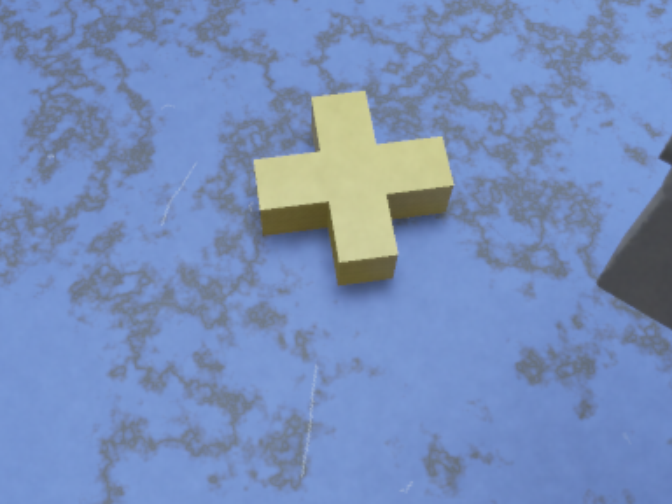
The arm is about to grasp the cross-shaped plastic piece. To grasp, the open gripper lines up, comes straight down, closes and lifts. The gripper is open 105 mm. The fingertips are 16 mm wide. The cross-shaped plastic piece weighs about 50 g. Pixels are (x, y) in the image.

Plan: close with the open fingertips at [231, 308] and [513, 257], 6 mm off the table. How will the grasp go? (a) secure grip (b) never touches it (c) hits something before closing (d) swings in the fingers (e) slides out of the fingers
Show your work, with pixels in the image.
Way in: clear.
The fingers overlap it by 17 mm from their tips.
Width at the pads: 20 mm
Once gripped, the pads press on it head-on.
Weight: about 50 g
Center of mass: [351, 186], 33 mm horizontally from the middle of where it's gripped
The pads can hold that.
Answer: a
